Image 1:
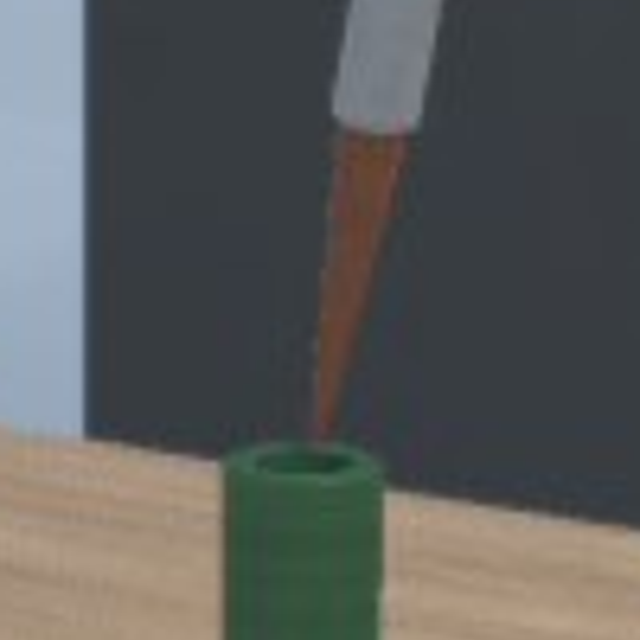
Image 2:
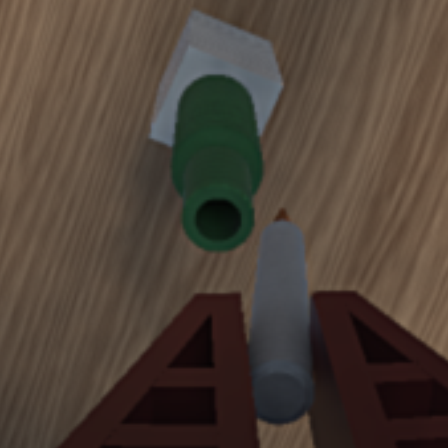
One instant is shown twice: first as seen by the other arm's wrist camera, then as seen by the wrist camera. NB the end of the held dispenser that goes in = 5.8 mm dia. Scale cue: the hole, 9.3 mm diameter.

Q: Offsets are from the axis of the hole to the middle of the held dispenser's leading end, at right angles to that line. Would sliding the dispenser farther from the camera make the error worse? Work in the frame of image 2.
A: No
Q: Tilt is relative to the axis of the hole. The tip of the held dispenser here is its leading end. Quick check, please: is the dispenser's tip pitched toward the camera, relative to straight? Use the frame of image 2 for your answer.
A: No
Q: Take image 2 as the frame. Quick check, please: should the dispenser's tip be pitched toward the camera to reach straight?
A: Yes
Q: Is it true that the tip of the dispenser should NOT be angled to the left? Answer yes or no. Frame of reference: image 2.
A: no
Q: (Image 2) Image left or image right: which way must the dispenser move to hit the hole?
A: Image left
